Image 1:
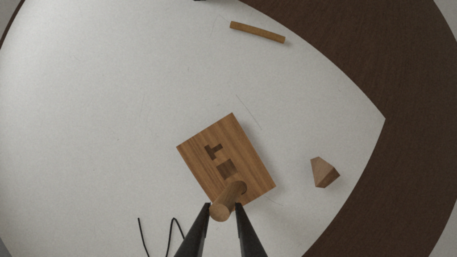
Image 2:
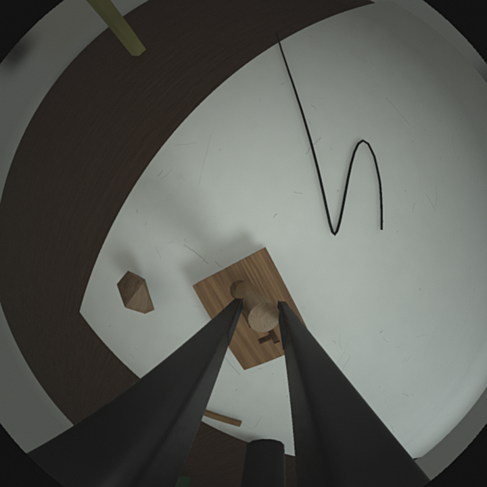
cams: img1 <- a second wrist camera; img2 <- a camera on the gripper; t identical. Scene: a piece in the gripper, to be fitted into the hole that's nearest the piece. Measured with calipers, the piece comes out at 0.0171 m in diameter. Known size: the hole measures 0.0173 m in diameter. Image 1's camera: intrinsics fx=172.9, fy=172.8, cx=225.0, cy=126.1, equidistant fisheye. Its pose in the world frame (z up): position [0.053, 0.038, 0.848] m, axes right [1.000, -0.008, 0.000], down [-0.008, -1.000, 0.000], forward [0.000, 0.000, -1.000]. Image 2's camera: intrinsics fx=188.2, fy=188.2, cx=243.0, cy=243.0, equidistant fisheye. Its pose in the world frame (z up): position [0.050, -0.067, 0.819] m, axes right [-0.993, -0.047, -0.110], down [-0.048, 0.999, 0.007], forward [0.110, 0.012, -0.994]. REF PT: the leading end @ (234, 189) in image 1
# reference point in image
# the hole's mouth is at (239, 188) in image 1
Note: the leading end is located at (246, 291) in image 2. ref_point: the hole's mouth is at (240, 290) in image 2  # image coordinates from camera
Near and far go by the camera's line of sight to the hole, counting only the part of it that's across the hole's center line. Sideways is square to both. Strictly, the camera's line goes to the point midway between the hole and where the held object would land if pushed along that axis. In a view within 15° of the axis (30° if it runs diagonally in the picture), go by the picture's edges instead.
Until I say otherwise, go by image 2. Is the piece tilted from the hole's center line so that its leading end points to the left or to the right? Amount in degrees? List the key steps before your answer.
Leading end at (246, 291)
50 mm back along its center line: (263, 315)
If it were straight, that would be at (236, 316)
The difference has a component of 23.8 px to the right
At about 1.88 px/mm, that's 23.8 / 1.88 = 12.7 mm
Its back end leans asin(12.7 / 50) = 15° that way, so its leading end points to the left
So: Left, 15°
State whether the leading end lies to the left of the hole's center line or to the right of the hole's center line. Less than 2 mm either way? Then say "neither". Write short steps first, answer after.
Leading end at (246, 291), hole at (240, 290)
Gap along the axis ≈ 3.5 mm
Pushed straight in, it lands at (246, 290)
Its miss has a component of 6.0 px to the right
Scale that way ≈ 1.25 px/mm
Offset = 6.0 / 1.25 = 4.8 mm
So: Right
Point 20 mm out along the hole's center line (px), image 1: (240, 195)
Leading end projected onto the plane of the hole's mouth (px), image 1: (234, 188)
